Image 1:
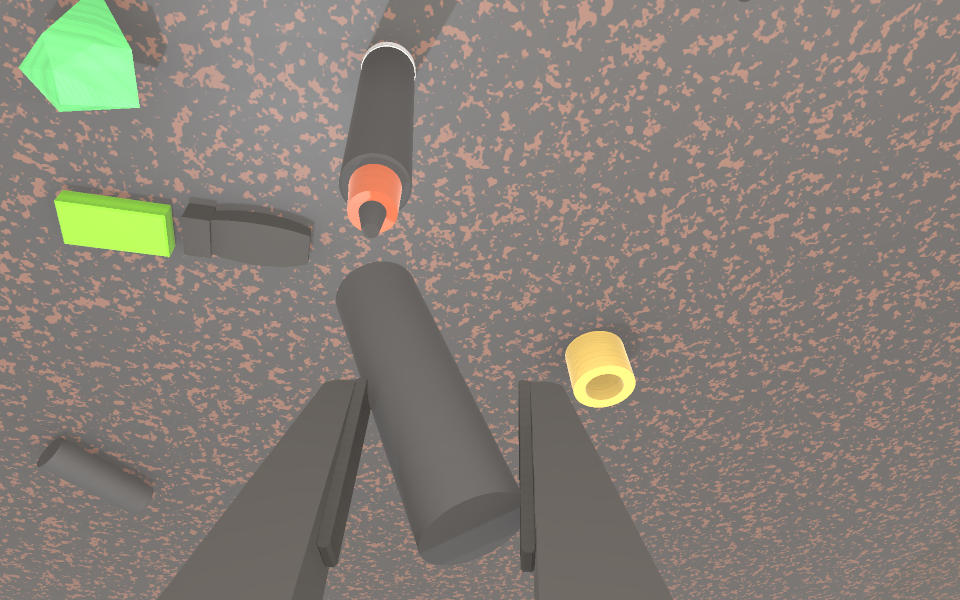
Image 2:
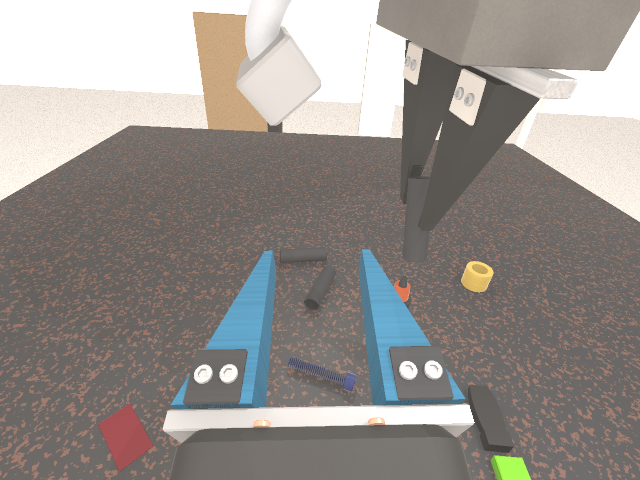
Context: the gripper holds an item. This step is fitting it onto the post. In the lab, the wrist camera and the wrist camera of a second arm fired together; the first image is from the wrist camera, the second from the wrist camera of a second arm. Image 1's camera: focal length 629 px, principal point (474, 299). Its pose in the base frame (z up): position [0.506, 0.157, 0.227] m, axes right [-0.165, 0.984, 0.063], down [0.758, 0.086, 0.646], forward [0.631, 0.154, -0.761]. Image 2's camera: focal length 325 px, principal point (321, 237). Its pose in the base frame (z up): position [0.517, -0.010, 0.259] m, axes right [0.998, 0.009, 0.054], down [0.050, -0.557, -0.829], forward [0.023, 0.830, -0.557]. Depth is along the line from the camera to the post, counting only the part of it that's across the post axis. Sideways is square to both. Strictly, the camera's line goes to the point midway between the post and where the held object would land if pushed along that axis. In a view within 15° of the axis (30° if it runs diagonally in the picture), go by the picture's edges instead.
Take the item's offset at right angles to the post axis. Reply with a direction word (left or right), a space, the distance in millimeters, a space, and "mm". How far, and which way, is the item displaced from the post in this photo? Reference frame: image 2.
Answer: right 2.9 mm
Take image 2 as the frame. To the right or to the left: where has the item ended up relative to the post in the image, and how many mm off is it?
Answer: To the right, 2.9 mm
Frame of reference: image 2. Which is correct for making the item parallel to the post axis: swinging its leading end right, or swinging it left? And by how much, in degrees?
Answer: 9° left
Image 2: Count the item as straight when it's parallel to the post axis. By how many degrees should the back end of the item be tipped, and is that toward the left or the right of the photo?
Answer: 9°, toward the right.
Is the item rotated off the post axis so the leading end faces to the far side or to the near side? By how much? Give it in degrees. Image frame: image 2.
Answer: 15° to the near side
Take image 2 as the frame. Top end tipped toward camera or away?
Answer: away
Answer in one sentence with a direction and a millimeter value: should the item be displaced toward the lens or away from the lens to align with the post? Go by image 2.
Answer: It should be displaced 3.4 mm toward the lens.
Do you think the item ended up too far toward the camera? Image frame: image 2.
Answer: No
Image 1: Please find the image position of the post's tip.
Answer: (370, 231)
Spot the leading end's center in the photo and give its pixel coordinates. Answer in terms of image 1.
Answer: (375, 294)
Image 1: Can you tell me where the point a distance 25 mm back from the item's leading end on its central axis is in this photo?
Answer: (415, 387)
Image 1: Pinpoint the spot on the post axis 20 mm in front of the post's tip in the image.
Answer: (363, 295)
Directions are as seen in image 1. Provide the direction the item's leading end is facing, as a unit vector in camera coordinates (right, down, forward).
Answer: [-0.36, -0.60, 0.71]
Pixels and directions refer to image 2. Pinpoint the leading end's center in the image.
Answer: (414, 258)
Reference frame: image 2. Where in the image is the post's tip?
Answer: (404, 277)
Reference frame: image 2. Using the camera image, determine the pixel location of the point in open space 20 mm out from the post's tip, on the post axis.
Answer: (410, 253)
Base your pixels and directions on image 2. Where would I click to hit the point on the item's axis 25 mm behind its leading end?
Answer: (417, 220)
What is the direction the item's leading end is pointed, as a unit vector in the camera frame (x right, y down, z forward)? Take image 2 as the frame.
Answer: [0.00, 0.96, 0.29]
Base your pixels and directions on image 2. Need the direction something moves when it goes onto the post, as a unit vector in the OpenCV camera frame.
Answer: [-0.05, 0.83, 0.56]
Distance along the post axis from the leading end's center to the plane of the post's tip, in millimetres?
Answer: 14.8 mm
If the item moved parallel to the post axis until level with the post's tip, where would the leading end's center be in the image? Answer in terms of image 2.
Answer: (409, 275)
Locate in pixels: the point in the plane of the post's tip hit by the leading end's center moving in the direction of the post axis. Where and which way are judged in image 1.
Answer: (380, 247)
